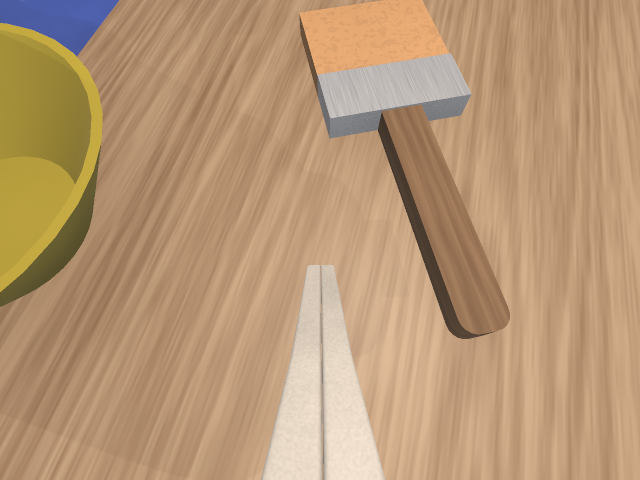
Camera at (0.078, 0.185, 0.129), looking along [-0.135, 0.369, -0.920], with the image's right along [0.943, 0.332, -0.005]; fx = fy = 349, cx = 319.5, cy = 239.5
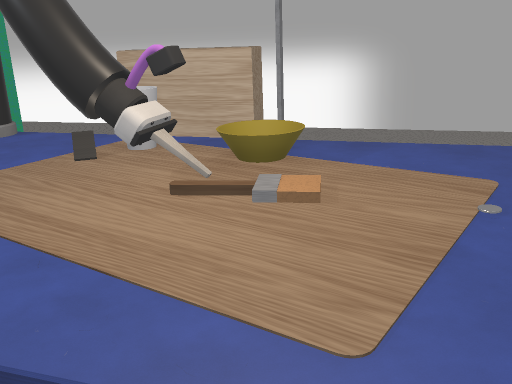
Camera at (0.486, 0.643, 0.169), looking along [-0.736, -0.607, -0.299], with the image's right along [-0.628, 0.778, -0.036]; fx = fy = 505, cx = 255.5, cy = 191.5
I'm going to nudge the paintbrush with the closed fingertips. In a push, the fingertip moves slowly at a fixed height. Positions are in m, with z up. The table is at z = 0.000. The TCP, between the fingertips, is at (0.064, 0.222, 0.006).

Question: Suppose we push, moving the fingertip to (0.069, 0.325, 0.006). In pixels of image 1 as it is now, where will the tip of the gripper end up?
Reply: (401, 80)

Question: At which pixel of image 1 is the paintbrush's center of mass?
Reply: (394, 104)

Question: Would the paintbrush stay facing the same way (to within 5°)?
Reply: Yes.
